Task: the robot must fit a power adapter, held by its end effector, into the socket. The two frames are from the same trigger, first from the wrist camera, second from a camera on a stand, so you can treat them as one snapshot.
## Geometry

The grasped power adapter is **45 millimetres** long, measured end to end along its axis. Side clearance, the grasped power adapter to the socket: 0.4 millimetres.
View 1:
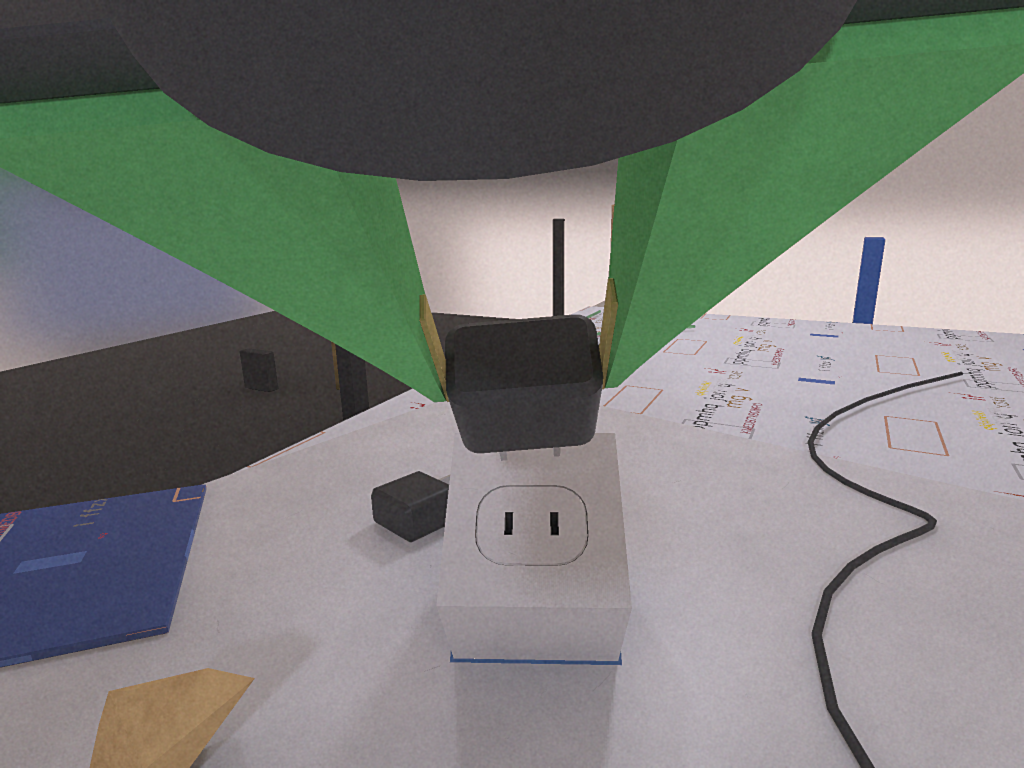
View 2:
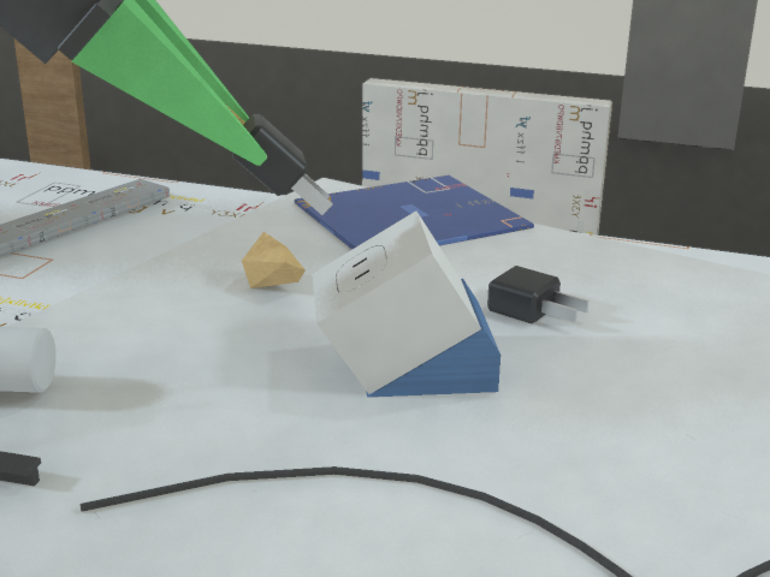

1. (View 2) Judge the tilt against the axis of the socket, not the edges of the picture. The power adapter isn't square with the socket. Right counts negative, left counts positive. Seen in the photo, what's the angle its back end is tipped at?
14°
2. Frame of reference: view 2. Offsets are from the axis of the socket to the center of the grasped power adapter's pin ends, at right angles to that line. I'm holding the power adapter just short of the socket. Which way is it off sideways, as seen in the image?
Right.
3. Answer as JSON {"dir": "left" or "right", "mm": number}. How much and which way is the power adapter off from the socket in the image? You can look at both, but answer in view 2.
{"dir": "right", "mm": 3.0}
